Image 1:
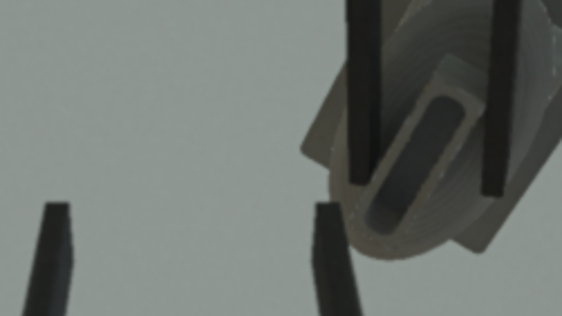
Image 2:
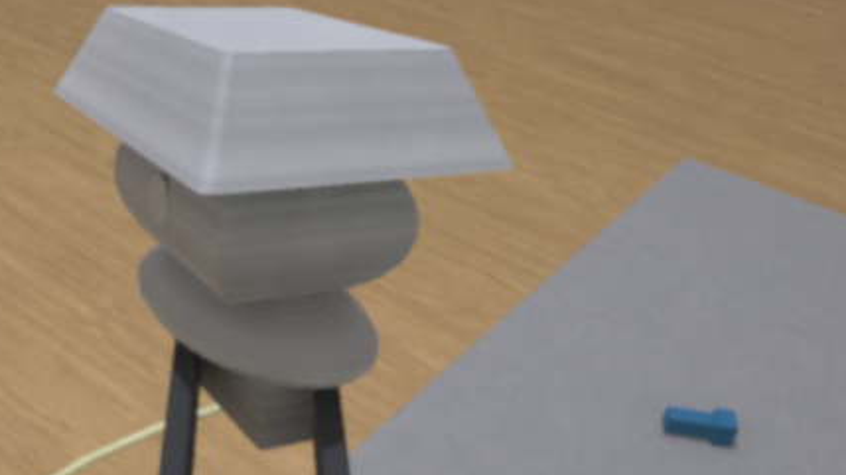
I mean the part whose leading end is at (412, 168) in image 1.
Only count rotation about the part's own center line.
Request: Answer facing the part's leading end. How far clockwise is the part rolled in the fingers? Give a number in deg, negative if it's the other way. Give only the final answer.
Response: +26

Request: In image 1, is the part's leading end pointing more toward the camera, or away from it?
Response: toward
